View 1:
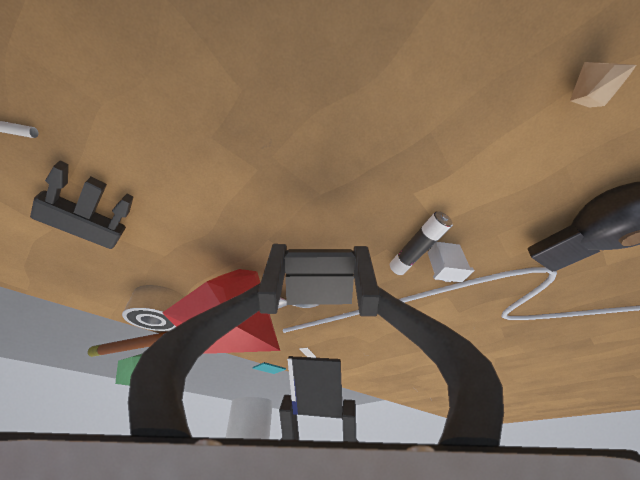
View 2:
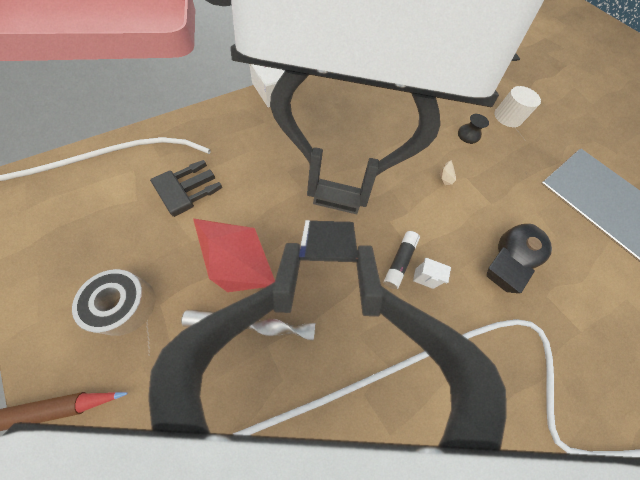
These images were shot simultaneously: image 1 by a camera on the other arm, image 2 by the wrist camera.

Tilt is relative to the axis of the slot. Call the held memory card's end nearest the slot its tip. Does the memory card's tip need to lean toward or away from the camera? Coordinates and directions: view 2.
It needs to lean toward the camera.
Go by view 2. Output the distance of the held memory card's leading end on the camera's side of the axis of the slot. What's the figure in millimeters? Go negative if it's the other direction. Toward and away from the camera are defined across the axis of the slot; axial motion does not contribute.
6.6
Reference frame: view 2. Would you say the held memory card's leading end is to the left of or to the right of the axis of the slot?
left
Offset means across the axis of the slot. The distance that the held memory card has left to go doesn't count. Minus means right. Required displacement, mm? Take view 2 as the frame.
-1.7 mm
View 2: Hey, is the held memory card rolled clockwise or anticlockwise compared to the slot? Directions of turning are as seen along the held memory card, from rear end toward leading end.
anticlockwise
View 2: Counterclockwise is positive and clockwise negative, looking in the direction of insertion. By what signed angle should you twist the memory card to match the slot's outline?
-11°
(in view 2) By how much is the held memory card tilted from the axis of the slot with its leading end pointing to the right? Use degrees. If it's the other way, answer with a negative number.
-4
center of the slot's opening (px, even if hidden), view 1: (319, 300)
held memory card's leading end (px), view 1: (313, 358)
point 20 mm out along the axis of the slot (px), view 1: (318, 335)
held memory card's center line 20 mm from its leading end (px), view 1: (316, 394)
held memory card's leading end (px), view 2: (329, 222)
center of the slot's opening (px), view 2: (336, 205)
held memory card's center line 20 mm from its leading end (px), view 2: (328, 243)
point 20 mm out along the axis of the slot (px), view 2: (332, 225)
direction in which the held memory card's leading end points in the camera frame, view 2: [0.05, -0.52, 0.85]
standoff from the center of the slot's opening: 27.2 mm
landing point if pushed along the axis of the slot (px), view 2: (334, 195)
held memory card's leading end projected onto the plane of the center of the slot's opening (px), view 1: (314, 310)
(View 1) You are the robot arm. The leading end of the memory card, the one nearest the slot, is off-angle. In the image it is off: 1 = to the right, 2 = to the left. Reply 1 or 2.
2
